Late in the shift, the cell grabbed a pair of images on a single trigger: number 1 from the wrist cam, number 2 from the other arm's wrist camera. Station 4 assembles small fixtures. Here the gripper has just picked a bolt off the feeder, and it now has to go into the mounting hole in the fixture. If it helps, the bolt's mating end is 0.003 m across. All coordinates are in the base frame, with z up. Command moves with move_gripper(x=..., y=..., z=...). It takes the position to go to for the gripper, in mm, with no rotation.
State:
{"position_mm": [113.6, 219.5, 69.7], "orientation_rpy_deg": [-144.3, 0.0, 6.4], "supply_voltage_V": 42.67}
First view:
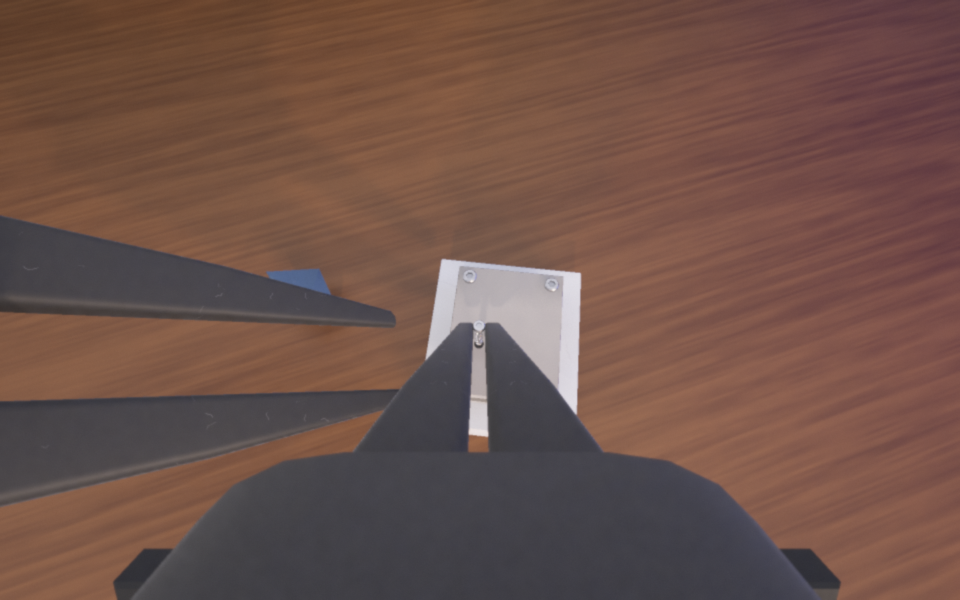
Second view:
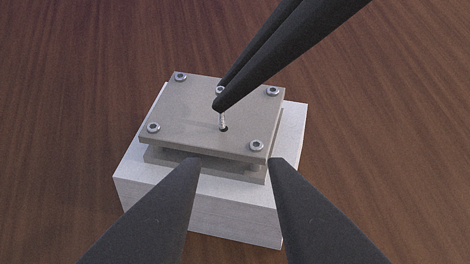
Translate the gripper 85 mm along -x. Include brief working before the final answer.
Now at [113.6, 219.5, 69.7]
Move by [-85.0, 0.0, 0.0]
x: 113.6 - 85.0 = 28.6
y: 219.5 + 0.0 = 219.5
z: 69.7 + 0.0 = 69.7
Answer: move_gripper(x=28.6, y=219.5, z=69.7)
